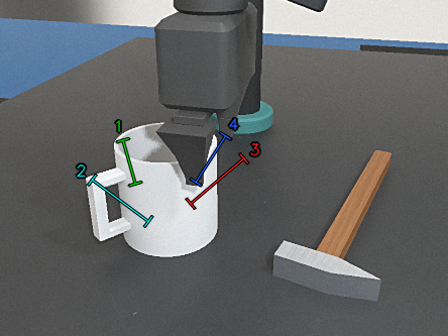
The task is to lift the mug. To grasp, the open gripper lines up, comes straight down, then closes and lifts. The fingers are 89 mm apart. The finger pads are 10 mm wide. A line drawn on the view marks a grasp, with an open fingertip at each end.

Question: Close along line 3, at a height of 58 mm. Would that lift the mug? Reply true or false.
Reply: false
